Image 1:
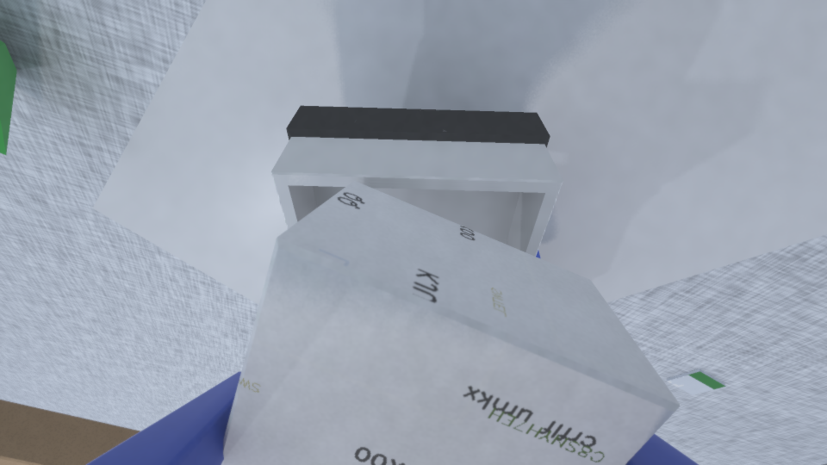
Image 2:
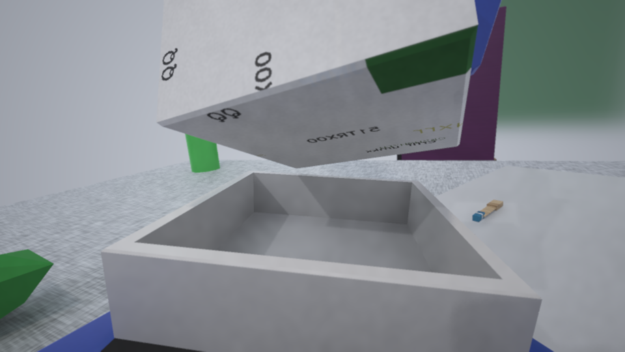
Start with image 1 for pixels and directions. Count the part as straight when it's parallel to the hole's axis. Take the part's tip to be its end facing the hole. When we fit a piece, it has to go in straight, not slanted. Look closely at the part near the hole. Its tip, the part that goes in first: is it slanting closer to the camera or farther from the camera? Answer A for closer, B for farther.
B

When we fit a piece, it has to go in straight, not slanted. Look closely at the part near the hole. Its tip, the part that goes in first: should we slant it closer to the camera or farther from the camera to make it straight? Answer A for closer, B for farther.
A

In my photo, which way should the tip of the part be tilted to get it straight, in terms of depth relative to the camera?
Toward the camera

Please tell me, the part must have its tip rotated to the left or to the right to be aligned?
To the left.

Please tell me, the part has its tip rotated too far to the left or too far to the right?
Too far to the right.

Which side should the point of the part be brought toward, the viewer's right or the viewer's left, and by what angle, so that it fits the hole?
The viewer's left, 6°

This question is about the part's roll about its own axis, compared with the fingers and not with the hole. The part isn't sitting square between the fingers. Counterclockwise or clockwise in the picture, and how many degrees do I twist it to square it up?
Counterclockwise, 20°

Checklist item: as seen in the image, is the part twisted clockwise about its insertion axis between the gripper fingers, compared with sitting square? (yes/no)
Yes

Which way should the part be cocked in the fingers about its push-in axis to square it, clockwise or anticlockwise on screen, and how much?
anticlockwise, 20°

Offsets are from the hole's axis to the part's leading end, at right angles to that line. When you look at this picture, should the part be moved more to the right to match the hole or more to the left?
left

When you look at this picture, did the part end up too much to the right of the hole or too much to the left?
right

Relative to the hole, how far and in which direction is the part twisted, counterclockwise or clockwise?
It's twisted 19° clockwise.

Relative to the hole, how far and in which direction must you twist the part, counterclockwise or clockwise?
Twist it 19° counterclockwise.

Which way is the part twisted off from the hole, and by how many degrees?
Clockwise, 19°
